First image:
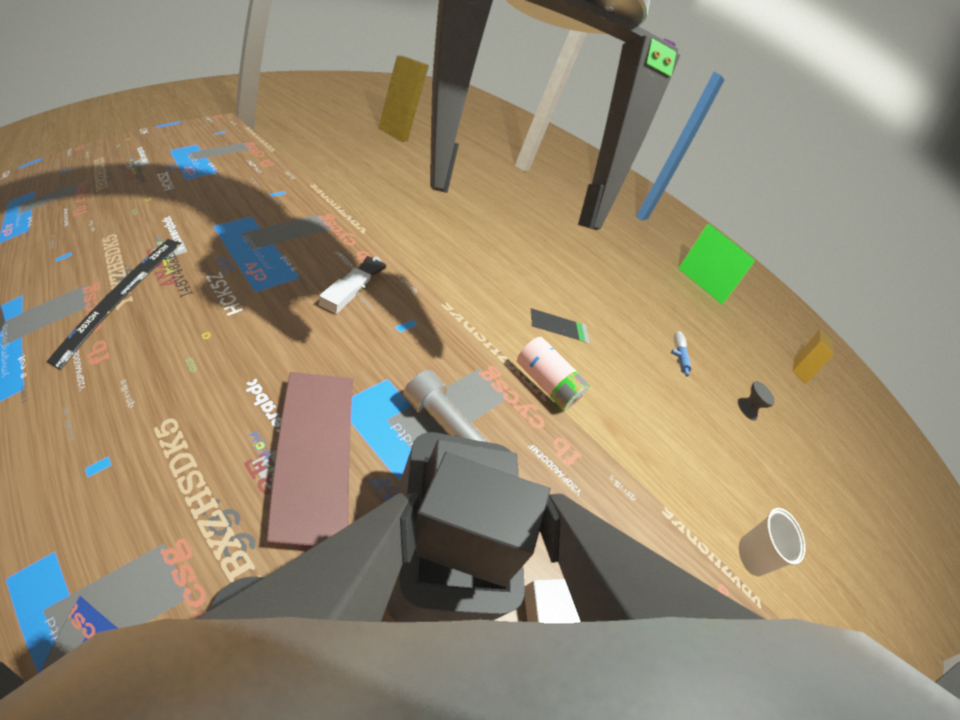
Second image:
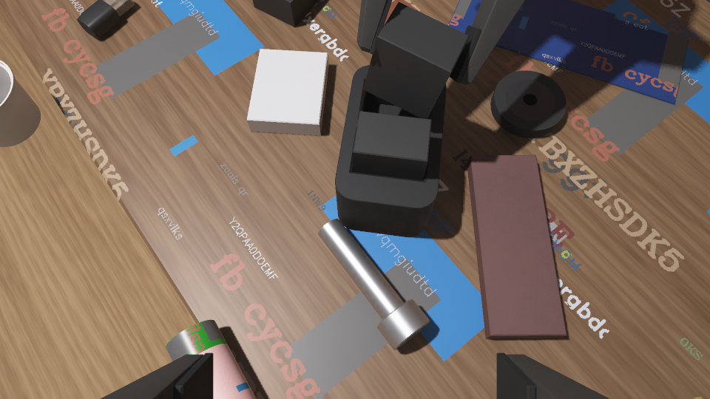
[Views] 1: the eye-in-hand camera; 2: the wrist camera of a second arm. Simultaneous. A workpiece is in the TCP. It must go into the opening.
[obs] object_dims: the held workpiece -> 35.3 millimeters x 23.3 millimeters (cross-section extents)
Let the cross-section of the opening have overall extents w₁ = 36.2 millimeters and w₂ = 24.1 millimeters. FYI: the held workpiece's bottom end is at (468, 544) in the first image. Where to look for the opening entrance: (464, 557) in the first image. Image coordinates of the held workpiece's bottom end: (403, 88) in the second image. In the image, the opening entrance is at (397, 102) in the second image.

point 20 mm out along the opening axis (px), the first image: (479, 541)
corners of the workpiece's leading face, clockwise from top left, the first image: (436, 505), (518, 534), (503, 585), (415, 553)
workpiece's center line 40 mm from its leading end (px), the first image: (487, 500)
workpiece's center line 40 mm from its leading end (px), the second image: (424, 35)
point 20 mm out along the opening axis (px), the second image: (400, 79)
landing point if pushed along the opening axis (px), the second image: (401, 104)
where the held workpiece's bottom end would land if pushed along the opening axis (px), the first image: (459, 555)
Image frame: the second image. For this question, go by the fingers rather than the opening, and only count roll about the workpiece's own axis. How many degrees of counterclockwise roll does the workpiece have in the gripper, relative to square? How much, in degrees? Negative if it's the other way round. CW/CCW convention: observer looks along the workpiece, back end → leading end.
-18
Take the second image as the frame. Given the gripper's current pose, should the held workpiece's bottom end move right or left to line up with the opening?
left
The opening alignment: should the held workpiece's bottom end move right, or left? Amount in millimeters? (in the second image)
left, 2.3 mm
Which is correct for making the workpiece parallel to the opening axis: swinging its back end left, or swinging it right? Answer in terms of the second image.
left
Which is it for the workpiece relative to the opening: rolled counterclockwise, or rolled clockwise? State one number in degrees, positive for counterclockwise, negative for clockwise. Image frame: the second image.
-18
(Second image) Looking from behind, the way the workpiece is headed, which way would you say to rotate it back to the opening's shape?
Counterclockwise.
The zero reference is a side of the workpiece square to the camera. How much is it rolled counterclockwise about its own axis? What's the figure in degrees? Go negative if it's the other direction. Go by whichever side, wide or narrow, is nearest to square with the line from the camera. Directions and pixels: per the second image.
-6
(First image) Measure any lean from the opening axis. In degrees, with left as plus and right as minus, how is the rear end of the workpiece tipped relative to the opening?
+8°
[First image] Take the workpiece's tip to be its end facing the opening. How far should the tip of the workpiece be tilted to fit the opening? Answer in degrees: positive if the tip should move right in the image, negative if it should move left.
-8°
